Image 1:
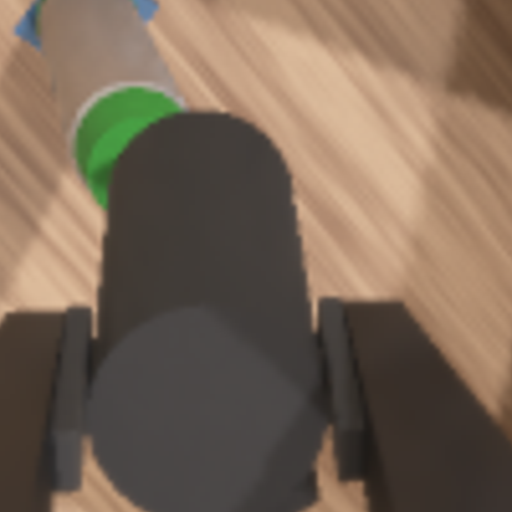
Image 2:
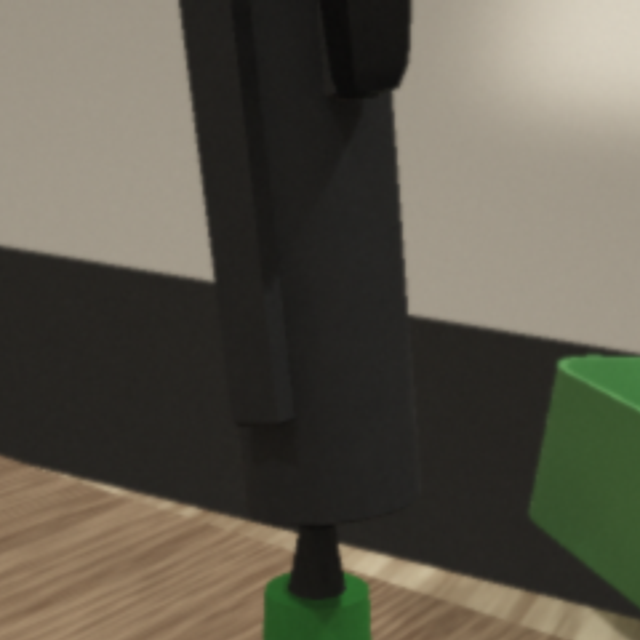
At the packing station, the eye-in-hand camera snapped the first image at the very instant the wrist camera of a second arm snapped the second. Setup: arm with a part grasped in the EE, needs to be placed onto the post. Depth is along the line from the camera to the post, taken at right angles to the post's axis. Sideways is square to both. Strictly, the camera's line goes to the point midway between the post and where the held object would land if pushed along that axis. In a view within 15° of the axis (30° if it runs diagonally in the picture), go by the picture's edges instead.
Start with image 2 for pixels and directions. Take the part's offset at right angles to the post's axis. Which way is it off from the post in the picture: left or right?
Right
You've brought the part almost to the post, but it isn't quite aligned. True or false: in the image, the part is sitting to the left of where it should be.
False
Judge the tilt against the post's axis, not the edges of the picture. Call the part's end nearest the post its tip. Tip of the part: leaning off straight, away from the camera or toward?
Toward
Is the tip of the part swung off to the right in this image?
Yes.
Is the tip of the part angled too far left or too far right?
Too far right
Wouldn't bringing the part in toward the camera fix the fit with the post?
No
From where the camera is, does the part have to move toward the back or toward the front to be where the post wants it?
back
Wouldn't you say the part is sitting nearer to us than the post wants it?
Yes
